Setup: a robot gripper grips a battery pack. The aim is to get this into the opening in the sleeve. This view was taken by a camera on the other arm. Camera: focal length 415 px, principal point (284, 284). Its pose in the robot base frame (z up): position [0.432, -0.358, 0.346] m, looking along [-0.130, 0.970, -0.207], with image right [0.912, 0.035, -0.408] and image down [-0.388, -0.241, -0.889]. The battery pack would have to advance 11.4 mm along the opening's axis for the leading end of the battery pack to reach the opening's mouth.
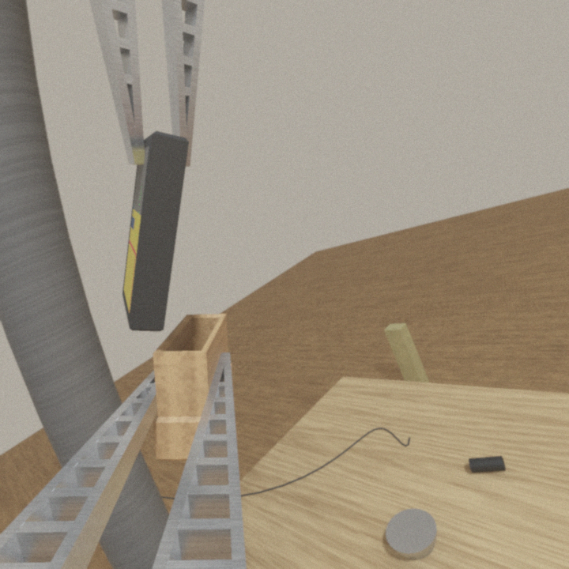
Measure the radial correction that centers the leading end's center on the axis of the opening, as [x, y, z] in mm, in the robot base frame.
[18.1, 11.0, -8.3]
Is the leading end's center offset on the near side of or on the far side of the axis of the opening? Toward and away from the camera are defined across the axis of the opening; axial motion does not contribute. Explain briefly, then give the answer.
Leading end at (140, 312), opening at (195, 330)
Gap along the axis ≈ 11.4 mm
Pushed straight in, it lands at (142, 338)
Its miss has a component of 2.8 px to the near side
Scale that way ≈ 0.67 px/mm
Offset = 2.8 / 0.67 = 4.2 mm
Answer: near side
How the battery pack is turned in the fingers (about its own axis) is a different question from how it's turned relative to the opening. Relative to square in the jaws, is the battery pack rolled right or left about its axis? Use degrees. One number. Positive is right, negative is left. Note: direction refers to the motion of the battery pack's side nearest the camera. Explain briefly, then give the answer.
Across its leading end, its midline runs from (128, 312) to (152, 313)
Square in the fingers, that would run from (129, 313) to (150, 312)
So it's rolled about 23° left
Answer: -23
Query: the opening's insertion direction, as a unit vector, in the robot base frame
[-0.39, -0.05, -0.92]
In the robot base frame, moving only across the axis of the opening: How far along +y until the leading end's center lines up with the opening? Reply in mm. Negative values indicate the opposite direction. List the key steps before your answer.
Move right ≈ 22.3 mm, along [0.87, 0.32, -0.39]
Move to the far side ≈ 4.1 mm, along [-0.31, 0.95, 0.08]
y: 22.3 × 0.32 + 4.1 × 0.95 = 11.0 mm
Answer: 11.0
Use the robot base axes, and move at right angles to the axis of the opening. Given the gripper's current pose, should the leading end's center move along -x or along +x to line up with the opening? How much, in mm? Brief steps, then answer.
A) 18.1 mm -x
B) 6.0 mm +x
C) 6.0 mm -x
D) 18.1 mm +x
Move right ≈ 22.3 mm, along [0.87, 0.32, -0.39]
Move to the far side ≈ 4.1 mm, along [-0.31, 0.95, 0.08]
x: 22.3 × 0.87 + 4.1 × -0.31 = 18.1 mm
Answer: D
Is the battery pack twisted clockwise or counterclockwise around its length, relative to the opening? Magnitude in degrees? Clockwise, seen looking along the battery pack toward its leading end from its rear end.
counterclockwise, 24°
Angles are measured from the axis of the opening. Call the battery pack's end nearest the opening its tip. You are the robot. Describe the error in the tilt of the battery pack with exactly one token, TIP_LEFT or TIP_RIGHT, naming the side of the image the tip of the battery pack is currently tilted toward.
TIP_LEFT
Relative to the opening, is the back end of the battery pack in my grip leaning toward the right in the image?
Yes
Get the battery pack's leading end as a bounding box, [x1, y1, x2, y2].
[124, 297, 159, 331]
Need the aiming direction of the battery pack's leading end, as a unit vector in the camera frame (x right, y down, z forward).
[-0.18, 0.97, 0.18]
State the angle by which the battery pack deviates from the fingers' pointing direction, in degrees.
11°
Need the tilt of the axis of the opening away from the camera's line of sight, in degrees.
73°
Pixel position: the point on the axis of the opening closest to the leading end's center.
(193, 306)
